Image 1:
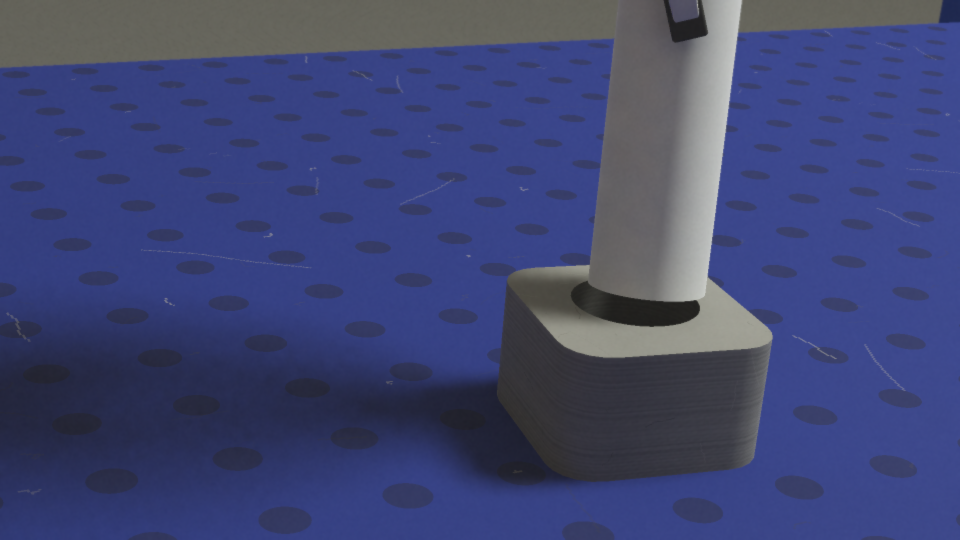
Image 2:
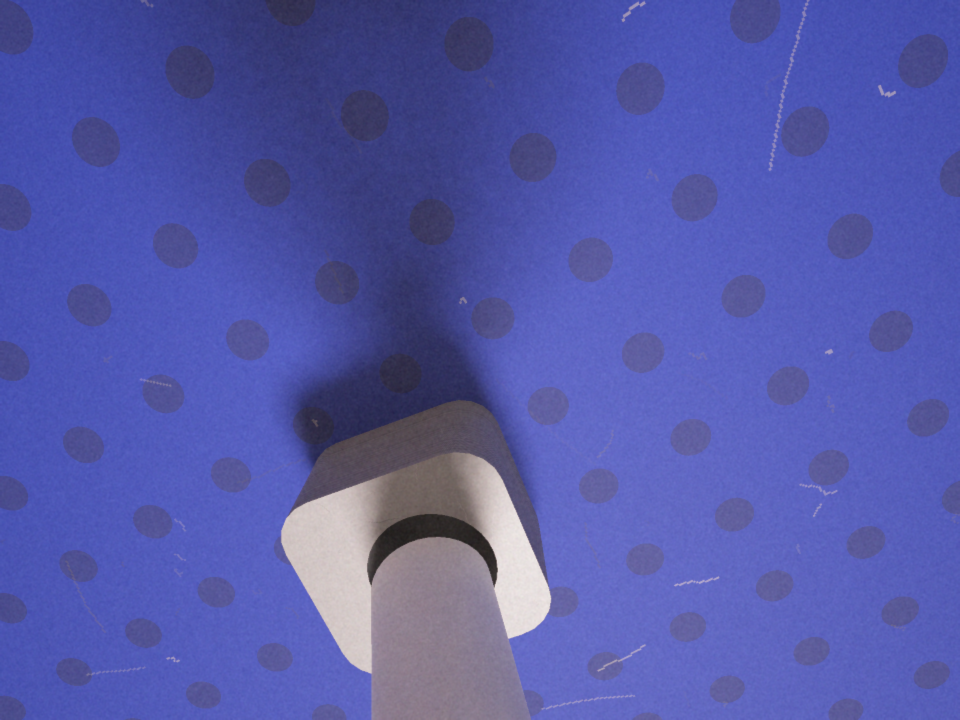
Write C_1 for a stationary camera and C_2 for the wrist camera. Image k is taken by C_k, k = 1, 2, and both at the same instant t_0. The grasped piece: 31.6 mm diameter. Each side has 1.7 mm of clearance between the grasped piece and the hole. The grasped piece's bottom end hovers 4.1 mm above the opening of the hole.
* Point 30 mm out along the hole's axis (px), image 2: (422, 655)
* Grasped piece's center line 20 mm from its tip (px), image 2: (439, 645)
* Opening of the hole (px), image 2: (432, 570)
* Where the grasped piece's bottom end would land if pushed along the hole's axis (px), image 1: (644, 301)
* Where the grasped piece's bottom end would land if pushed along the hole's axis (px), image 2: (432, 578)
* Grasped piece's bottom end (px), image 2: (431, 588)
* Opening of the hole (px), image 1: (635, 300)

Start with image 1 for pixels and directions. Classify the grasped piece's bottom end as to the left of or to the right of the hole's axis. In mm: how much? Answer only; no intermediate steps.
2.5 mm right

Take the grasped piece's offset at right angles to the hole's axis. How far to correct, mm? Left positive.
2.5 mm

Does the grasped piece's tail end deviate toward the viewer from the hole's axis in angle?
No

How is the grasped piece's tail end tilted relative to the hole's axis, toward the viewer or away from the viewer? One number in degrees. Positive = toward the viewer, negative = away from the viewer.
-9.4
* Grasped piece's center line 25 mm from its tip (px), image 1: (656, 196)
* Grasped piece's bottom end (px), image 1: (646, 287)
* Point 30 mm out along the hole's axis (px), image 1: (647, 195)

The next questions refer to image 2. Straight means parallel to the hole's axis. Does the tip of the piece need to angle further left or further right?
Further right

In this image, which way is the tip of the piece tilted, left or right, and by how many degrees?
Left, 9.4 degrees
